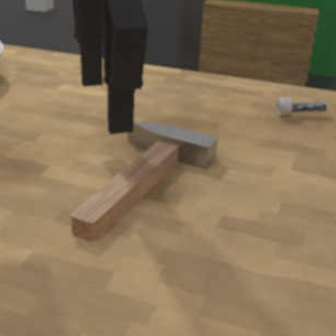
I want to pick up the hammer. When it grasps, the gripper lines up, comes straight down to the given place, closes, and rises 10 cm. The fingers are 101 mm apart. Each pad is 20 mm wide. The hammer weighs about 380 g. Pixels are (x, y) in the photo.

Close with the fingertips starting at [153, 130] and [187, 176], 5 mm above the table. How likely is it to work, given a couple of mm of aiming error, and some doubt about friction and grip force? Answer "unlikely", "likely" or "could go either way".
could go either way
